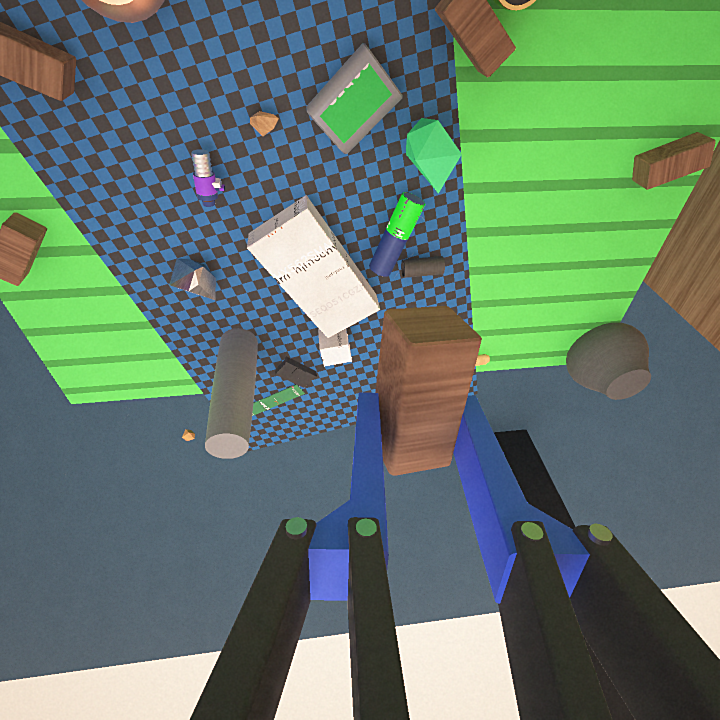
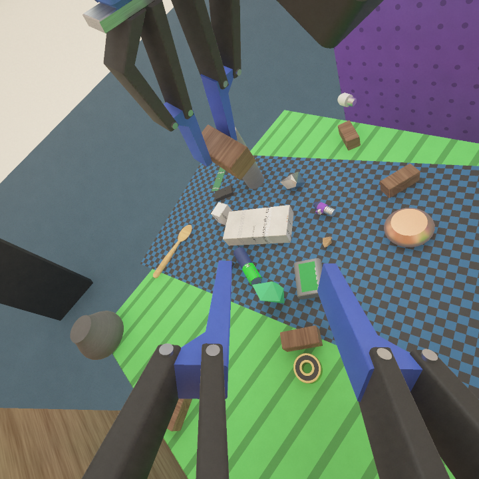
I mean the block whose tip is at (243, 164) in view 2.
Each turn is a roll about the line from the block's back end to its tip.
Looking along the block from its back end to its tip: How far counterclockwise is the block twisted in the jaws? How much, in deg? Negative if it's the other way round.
-17

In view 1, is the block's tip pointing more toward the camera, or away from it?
toward

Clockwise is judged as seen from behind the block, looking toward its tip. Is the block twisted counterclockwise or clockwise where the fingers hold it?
clockwise

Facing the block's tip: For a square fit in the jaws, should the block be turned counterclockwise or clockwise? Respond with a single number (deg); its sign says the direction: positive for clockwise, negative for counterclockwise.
17
